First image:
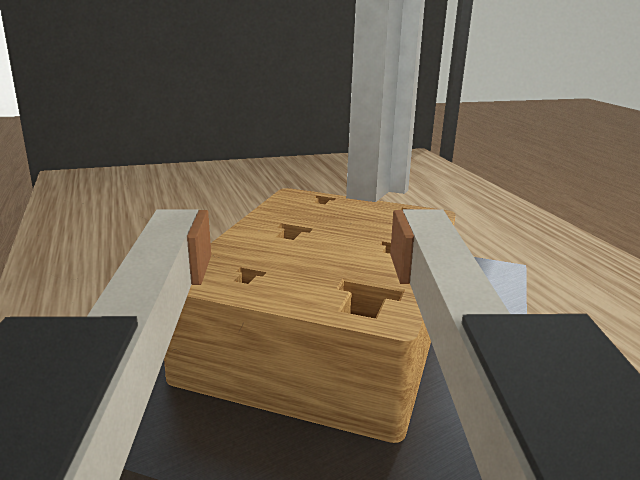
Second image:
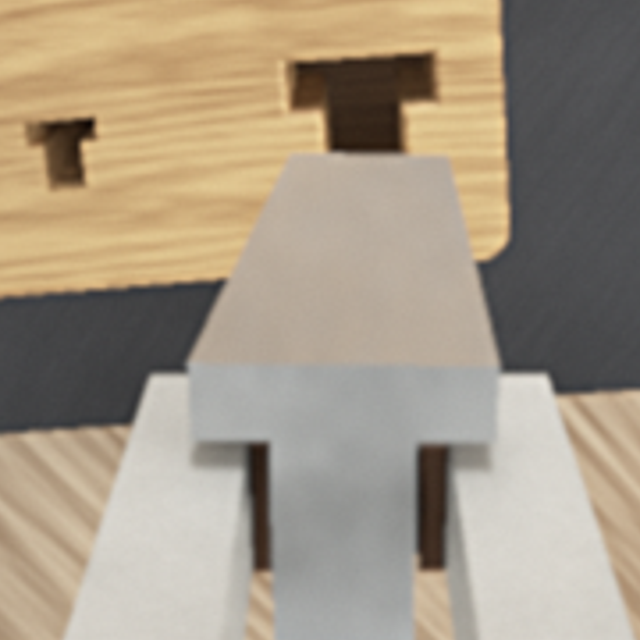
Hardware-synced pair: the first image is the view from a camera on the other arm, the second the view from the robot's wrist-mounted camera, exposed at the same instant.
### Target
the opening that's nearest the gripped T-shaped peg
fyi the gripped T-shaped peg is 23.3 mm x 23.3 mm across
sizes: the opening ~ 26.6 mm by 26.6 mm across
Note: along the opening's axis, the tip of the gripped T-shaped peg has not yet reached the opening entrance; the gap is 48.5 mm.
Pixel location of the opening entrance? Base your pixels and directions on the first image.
[365, 298]

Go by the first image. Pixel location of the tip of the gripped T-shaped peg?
[370, 193]

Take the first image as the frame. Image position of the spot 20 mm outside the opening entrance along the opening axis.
[368, 255]

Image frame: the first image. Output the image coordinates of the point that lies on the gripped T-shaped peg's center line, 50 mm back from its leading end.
[379, 53]

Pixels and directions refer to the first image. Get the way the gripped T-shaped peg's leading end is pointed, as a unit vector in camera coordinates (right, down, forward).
[-0.03, 0.95, 0.32]

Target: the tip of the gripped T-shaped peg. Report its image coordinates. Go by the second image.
[368, 231]

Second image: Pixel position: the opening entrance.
[363, 130]

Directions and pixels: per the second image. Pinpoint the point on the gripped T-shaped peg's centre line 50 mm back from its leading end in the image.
[361, 313]

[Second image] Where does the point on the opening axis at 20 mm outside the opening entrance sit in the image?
[364, 154]

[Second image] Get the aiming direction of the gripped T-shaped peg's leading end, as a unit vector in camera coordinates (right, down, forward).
[0.00, -0.34, 0.94]

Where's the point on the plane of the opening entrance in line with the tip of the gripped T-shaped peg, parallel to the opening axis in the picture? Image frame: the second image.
[365, 159]

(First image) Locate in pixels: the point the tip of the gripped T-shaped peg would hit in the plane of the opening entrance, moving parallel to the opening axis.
[362, 304]

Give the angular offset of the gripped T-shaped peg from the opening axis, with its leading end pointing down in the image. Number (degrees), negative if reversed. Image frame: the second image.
4

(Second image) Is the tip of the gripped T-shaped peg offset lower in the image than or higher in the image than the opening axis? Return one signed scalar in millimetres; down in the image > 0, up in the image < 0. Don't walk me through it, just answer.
5.5

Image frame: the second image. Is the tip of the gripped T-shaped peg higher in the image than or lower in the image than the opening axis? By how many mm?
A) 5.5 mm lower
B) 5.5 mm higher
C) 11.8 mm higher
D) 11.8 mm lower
A

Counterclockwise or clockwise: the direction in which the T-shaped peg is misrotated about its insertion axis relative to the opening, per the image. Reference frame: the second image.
clockwise

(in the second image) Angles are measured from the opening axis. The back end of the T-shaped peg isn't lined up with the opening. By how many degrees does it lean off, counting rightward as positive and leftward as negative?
-2°

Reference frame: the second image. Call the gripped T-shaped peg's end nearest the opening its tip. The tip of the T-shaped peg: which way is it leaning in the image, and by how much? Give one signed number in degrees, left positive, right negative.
-2°

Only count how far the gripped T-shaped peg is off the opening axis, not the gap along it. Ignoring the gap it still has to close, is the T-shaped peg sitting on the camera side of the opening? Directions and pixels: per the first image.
Yes
